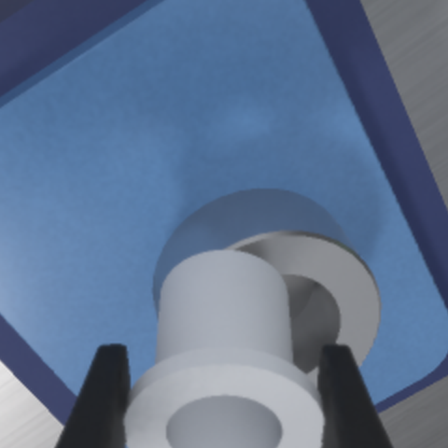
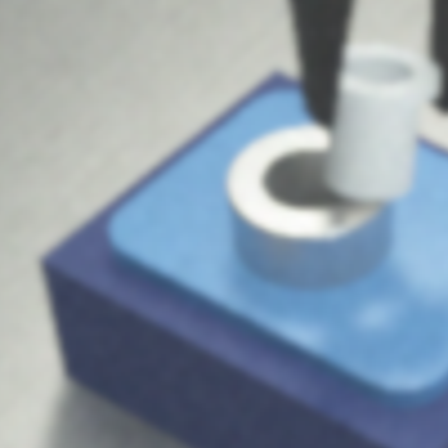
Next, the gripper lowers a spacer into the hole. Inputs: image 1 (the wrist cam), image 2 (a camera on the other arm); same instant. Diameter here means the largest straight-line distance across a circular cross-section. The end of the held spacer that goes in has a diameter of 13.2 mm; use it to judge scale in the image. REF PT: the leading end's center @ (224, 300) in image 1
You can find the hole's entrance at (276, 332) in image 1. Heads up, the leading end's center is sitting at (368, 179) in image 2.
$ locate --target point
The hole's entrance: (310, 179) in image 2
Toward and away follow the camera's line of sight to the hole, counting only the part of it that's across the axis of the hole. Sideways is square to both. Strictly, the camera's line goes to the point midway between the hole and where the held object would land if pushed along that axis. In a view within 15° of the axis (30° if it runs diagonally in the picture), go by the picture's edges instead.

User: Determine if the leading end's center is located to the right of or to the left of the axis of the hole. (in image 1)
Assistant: Left
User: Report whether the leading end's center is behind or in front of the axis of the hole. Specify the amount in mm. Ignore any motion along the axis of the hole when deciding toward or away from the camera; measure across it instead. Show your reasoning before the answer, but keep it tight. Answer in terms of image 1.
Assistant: Image 1: leading end at (224, 300), hole at (276, 332)
Image 2: leading end at (368, 179), hole at (310, 179)
Let g be the gap along the axis, d the offset away from image 1's camera, and s the offset to the right in image 1
s ≈ -3.8 mm
In image 1 it looks -5.3 mm out along the axis: 0.6 g + 0.8 d + 0.03 s = -5.3
In image 2 it looks 8.5 mm across the axis (right is positive): -0.65 d - 0.76 s = 8.5
Solving: g = 2.9 mm, d = -8.6 mm
Answer: In front, 8.6 mm
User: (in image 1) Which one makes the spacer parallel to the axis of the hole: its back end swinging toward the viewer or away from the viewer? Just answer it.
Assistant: Toward
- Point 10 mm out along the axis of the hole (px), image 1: (300, 386)
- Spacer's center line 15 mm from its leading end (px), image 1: (224, 411)
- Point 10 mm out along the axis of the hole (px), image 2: (306, 127)
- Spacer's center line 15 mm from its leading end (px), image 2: (376, 86)
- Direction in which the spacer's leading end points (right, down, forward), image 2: [-0.11, 0.84, 0.53]
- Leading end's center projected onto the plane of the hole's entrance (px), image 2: (368, 194)
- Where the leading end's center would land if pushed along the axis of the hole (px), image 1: (218, 286)
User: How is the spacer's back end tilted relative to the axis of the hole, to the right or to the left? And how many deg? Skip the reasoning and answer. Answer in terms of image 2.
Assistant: Right, 7°
